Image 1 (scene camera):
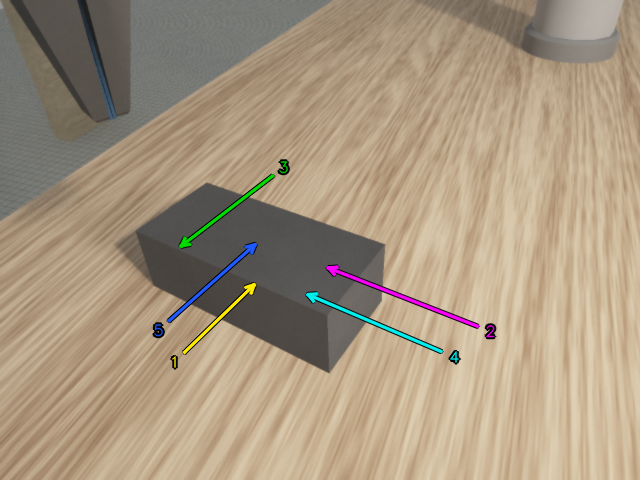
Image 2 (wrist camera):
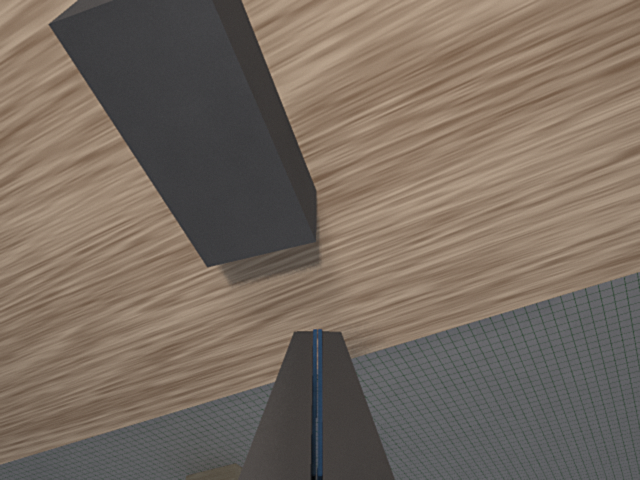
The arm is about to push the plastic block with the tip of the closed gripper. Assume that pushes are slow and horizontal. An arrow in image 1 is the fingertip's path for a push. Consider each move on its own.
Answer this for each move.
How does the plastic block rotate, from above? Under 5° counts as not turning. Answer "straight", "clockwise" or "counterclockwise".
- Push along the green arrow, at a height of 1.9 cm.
counterclockwise
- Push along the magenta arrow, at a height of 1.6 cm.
counterclockwise
